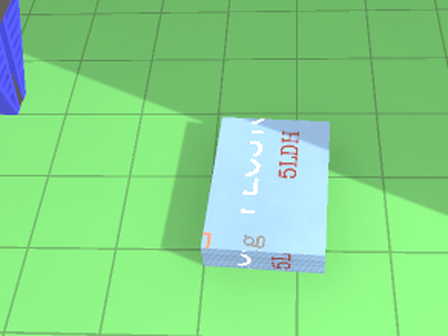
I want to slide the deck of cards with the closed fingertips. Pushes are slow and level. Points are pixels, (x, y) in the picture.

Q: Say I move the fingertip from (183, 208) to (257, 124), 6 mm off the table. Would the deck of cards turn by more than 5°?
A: Yes.
